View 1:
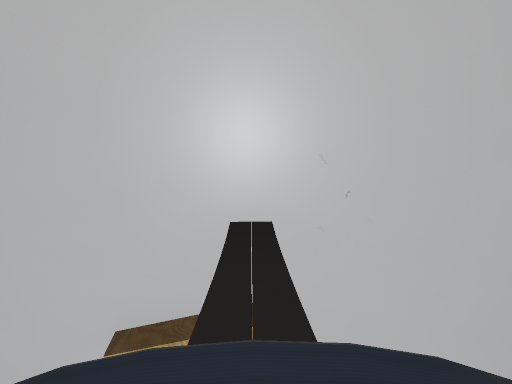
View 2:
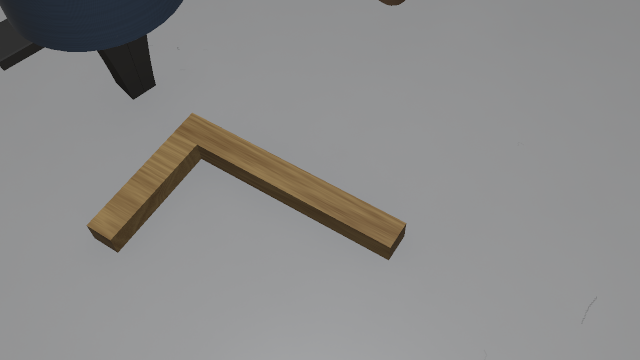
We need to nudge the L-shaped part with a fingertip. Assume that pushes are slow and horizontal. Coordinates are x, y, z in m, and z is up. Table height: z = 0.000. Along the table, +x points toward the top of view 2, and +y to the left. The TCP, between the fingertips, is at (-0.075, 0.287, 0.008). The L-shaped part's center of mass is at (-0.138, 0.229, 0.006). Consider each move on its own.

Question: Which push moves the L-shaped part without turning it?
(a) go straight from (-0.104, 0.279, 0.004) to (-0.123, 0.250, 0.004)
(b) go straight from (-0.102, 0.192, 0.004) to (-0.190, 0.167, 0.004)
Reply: (a)

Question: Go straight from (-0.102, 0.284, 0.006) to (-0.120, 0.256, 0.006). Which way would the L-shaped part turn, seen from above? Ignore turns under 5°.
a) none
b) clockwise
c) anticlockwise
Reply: a

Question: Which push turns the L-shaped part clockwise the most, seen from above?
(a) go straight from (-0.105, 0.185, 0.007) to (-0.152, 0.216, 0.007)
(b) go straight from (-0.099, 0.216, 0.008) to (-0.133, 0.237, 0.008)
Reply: (a)
